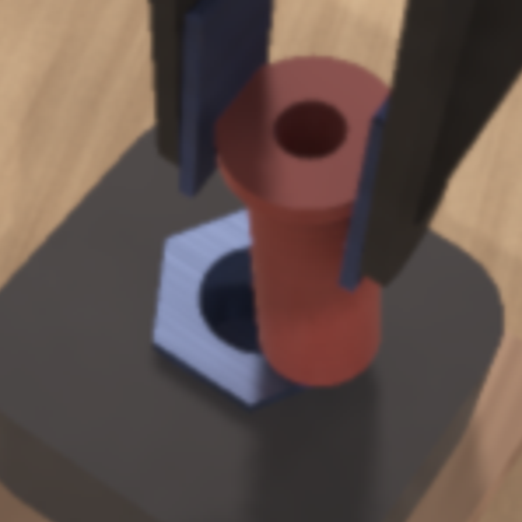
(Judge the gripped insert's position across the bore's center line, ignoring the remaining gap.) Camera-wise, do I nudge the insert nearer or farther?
farther

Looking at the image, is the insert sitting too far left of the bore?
No

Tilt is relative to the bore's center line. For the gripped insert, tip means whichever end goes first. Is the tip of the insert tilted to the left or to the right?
The tip is tilted to the right.

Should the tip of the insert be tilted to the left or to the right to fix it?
The tip should be tilted to the left.

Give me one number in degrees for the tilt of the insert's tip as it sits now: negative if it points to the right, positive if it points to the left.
-8°
